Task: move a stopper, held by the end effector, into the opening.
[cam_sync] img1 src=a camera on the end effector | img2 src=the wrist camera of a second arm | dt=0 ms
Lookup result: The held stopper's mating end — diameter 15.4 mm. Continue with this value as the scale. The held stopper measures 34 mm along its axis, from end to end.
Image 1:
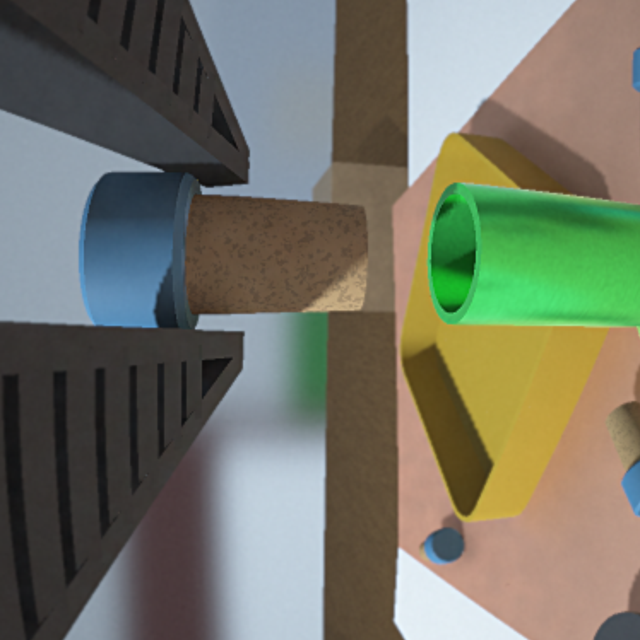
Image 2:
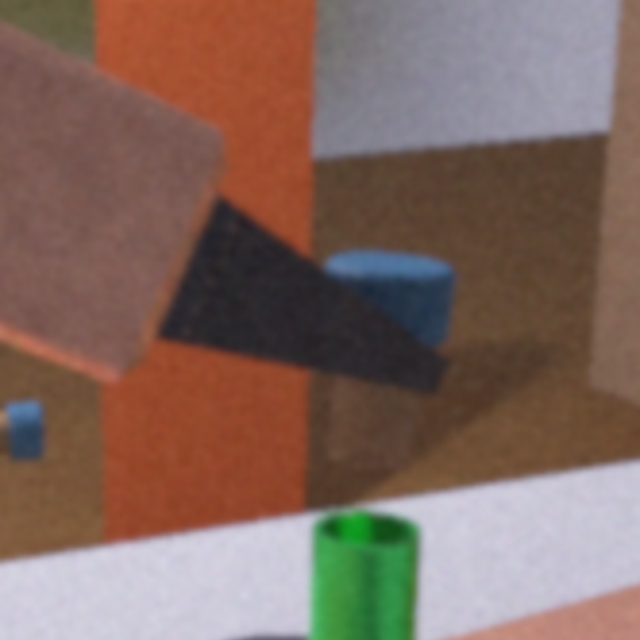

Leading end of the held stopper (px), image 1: (360, 257)
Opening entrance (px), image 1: (451, 253)
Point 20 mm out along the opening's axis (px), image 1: (303, 246)
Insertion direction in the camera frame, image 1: [0.98, 0.02, 0.20]
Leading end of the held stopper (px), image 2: (368, 458)
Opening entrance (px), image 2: (366, 528)
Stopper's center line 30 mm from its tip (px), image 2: (389, 287)
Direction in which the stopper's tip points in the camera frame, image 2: [-0.06, 0.95, 0.31]
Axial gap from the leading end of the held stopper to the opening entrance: 12.5 mm
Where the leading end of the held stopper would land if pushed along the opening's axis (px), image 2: (365, 526)
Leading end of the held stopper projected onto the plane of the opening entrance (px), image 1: (449, 261)

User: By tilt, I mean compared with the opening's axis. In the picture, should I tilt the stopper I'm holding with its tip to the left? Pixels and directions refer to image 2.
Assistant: No

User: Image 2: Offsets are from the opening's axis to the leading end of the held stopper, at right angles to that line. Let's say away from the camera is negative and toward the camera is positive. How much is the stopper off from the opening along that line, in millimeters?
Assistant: -1.2 mm

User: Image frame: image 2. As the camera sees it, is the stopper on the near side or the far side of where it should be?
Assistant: the far side

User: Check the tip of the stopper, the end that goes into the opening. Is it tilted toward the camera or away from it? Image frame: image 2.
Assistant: Toward the camera

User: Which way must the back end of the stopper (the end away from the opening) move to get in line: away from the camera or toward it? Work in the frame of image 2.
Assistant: Toward it

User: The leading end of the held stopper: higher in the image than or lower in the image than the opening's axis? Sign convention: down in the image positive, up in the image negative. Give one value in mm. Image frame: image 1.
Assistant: 1.2

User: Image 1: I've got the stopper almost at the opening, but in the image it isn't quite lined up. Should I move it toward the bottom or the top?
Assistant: top
